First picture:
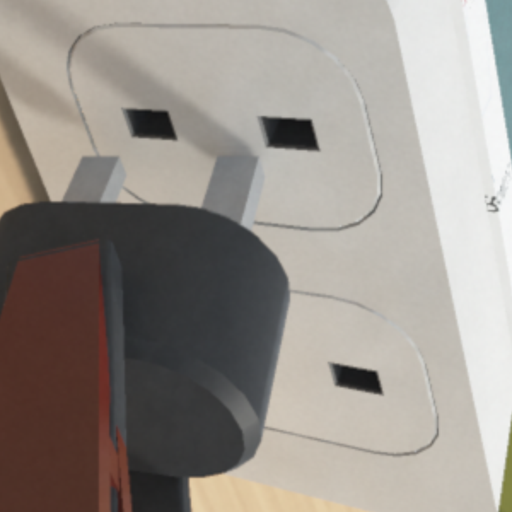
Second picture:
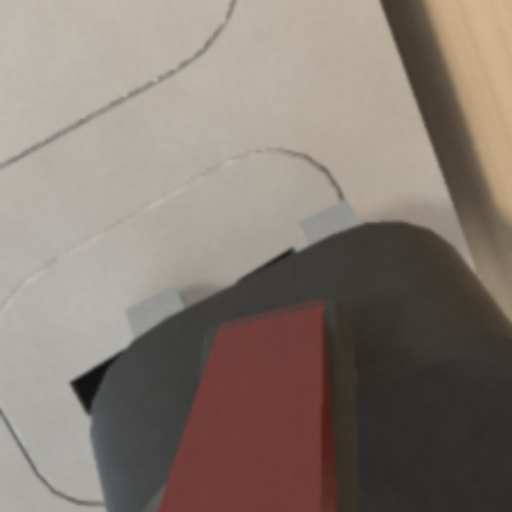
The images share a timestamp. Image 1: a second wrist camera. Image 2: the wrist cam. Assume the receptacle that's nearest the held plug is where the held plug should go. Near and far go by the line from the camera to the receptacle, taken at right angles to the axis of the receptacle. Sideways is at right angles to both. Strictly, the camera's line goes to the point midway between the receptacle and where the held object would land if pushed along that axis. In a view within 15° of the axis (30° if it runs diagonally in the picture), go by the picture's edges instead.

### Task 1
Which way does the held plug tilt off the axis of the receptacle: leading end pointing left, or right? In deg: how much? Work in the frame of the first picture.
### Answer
left, 7°
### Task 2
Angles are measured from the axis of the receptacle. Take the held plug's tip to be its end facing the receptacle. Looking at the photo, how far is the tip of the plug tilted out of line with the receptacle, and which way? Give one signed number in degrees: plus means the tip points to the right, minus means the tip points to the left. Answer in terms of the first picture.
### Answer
-7°
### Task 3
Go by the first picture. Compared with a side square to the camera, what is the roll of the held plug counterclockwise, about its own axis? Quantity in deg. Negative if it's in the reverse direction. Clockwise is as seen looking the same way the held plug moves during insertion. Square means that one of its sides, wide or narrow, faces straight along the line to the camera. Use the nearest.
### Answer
30
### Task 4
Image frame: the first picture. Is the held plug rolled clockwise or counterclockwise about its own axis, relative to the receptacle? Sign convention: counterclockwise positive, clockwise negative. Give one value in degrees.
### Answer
-1
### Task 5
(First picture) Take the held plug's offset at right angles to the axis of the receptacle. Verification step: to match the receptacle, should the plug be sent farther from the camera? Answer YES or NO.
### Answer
NO
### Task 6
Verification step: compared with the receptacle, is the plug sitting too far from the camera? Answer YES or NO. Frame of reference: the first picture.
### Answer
YES
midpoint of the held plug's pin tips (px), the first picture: (171, 163)
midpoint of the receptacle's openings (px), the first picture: (216, 128)
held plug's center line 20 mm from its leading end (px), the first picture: (133, 270)
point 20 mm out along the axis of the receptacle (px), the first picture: (163, 229)
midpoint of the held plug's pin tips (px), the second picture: (242, 264)
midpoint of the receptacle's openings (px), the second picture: (192, 329)
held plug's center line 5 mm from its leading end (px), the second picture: (253, 287)
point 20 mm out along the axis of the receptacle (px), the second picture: (256, 434)
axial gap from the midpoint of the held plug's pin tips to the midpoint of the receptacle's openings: 2 mm
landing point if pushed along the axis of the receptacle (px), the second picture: (236, 256)
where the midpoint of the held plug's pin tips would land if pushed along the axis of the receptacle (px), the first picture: (176, 155)
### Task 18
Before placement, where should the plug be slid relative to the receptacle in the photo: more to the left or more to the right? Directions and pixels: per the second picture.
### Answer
It should be slid more to the left.
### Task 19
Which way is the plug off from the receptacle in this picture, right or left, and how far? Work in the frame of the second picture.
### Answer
Right, 9 mm
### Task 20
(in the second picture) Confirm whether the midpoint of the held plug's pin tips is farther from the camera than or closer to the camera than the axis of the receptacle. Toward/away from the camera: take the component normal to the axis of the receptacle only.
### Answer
closer
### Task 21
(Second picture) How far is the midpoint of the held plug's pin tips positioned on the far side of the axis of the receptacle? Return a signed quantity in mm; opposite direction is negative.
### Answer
-5
